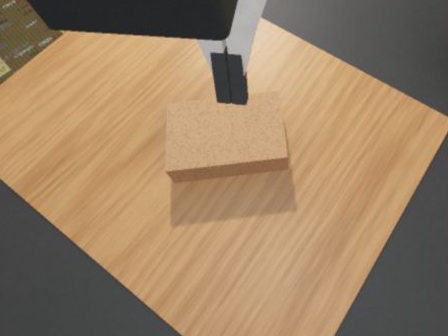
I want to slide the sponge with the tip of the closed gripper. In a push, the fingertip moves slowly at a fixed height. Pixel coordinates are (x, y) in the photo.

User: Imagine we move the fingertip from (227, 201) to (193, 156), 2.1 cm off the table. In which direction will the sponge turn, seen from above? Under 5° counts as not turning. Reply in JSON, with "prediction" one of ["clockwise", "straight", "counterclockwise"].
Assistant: {"prediction": "clockwise"}
